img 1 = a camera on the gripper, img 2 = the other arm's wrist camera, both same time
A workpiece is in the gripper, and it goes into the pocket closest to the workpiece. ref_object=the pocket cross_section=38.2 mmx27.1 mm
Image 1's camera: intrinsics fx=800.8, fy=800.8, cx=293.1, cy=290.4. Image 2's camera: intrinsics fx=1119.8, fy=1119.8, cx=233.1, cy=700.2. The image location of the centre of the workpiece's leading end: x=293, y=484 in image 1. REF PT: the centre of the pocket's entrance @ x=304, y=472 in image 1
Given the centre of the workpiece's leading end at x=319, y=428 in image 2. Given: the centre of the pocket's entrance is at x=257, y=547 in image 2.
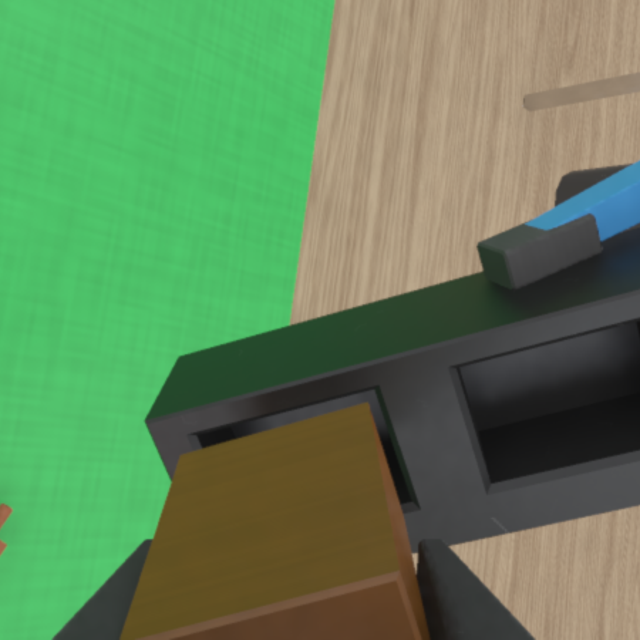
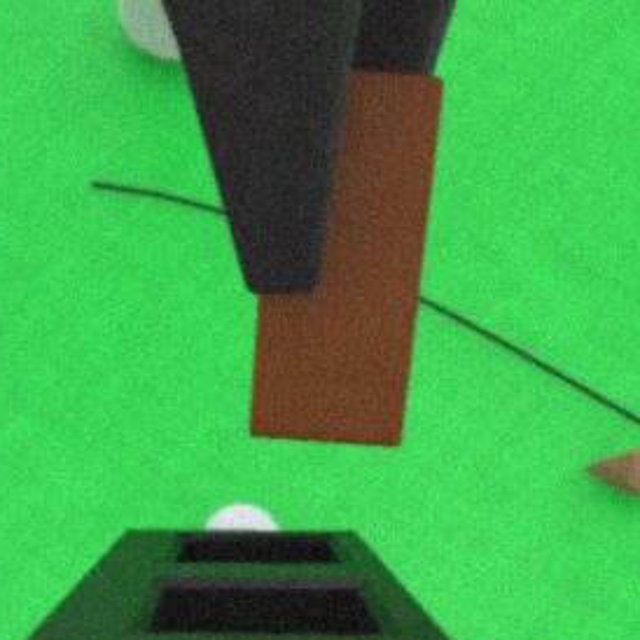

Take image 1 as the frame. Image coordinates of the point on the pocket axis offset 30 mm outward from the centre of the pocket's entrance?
x=289, y=570
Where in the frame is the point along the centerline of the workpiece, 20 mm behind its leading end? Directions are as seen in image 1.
x=291, y=548
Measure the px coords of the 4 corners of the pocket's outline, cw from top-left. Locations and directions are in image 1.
x=194, y=438, x=374, y=392, x=412, y=505, x=240, y=544
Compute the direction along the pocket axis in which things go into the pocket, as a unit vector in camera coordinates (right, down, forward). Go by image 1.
[0.09, -0.35, 0.93]
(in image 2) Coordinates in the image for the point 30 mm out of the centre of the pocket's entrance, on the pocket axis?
x=259, y=365
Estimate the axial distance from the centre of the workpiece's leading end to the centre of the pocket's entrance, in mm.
19.9
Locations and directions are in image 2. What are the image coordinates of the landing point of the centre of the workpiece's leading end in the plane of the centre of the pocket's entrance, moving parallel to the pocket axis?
x=316, y=549
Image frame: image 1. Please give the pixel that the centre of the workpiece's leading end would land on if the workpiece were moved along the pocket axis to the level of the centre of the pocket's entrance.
x=302, y=427
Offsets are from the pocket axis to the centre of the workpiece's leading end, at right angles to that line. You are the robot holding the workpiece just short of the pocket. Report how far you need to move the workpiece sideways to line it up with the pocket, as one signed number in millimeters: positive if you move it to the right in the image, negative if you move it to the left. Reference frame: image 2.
-10.1 mm
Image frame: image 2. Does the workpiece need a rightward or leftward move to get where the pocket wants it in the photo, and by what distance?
Leftward, 10.1 mm
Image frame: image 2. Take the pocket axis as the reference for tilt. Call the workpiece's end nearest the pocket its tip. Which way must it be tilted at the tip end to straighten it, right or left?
right
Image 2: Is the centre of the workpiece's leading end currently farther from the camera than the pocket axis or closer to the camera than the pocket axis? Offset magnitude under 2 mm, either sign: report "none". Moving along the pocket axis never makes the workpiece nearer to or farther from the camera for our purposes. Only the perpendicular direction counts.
closer
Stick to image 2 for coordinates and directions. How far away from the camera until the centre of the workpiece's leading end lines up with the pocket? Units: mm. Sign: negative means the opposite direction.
+2.6
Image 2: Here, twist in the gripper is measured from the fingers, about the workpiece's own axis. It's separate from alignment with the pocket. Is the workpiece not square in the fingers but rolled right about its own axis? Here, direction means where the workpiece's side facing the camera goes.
yes
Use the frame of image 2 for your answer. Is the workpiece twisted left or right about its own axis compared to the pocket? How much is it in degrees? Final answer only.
1° left
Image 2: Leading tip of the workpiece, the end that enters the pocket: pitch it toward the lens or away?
Toward the lens
